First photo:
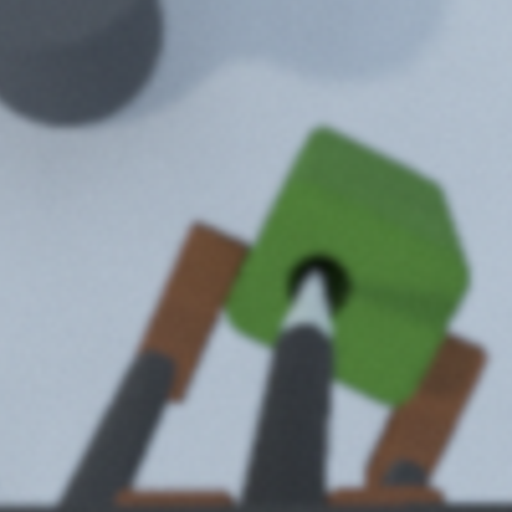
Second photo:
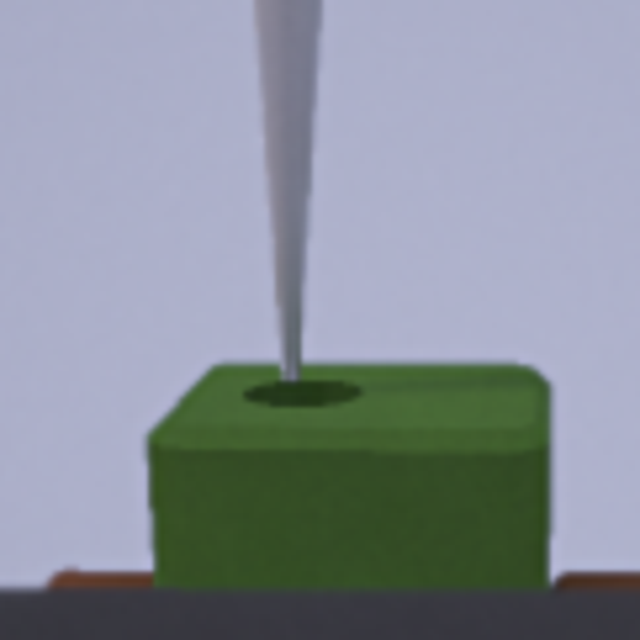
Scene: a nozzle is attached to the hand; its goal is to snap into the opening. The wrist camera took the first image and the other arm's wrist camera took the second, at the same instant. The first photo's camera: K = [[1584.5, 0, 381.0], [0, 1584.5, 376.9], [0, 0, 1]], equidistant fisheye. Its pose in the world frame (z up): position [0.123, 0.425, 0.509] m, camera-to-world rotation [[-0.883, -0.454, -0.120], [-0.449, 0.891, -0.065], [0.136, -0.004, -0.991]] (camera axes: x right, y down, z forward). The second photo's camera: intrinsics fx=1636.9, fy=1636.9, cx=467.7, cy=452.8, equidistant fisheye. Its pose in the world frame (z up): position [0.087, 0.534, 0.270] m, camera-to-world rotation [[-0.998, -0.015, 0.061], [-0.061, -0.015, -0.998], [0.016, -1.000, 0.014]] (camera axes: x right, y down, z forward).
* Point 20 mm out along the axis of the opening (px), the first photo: (314, 314)
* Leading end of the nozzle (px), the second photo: (291, 379)
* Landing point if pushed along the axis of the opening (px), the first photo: (314, 278)
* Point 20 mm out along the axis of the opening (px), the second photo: (298, 146)

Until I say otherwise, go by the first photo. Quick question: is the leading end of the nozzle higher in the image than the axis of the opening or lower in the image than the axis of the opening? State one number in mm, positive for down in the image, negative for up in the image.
-1

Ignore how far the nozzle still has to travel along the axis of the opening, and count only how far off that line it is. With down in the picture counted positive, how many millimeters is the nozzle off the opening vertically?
-1 mm

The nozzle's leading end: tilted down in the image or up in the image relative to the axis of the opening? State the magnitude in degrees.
Up, 1°
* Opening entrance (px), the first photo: (319, 286)
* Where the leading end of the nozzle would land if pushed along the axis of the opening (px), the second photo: (291, 390)
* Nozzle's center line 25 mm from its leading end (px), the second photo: (288, 72)
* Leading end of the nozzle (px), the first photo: (314, 279)
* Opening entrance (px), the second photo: (303, 393)

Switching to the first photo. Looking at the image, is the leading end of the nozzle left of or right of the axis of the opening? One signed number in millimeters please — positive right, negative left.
-1

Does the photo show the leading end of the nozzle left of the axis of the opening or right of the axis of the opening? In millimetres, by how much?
Left, 1 mm
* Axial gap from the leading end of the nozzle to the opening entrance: 1 mm

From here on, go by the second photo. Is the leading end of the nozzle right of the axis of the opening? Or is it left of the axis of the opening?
Left
